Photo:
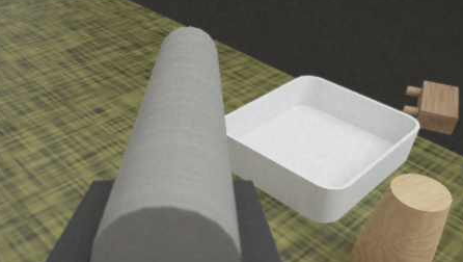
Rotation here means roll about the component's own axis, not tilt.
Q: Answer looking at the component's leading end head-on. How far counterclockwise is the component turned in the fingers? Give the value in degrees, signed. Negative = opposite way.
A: 5
